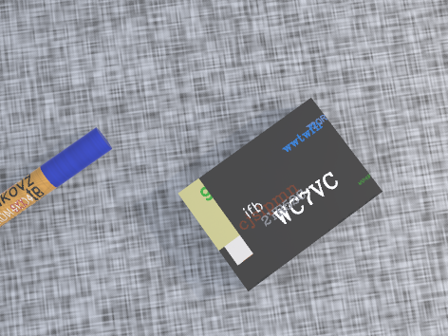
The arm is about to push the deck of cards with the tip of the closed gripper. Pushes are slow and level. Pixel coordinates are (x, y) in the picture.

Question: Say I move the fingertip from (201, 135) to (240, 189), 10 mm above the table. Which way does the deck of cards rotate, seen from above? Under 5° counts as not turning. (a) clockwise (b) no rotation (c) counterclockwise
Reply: c

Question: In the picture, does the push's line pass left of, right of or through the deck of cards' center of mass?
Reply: Left of it

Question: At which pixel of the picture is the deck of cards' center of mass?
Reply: (278, 193)

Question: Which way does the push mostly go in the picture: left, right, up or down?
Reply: down
